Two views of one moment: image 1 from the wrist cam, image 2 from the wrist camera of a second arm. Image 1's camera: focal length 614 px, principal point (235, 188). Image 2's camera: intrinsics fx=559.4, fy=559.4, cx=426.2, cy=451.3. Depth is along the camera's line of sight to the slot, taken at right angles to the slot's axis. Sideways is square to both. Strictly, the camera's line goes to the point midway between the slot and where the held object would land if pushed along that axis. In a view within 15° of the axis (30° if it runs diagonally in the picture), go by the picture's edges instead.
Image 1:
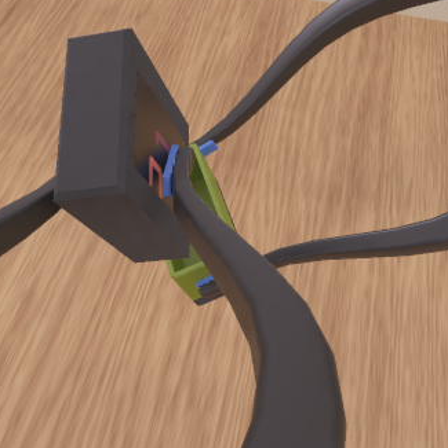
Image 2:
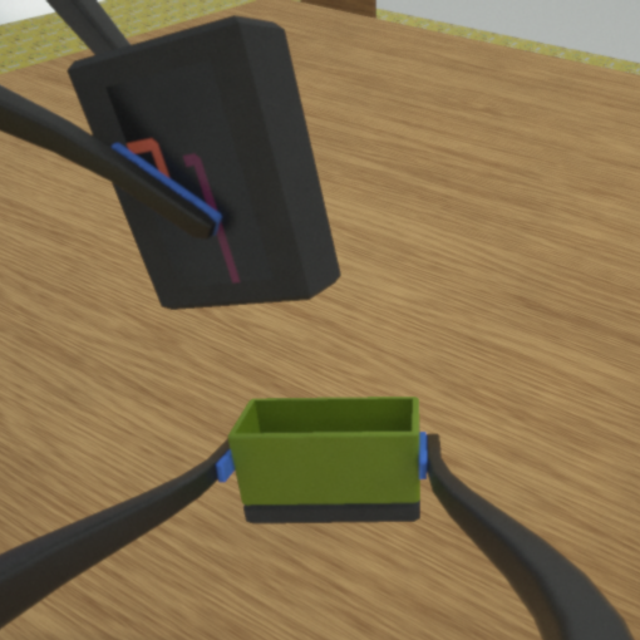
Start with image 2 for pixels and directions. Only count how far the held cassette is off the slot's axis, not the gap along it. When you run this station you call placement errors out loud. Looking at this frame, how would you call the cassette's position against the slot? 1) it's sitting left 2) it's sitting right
1

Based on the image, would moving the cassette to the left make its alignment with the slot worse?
Yes

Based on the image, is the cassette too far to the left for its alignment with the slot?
Yes

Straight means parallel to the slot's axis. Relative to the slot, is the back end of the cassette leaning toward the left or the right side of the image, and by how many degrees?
Toward the left side, 8 degrees

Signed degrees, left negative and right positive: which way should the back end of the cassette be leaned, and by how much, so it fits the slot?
+8°

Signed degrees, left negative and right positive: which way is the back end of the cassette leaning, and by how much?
-8°
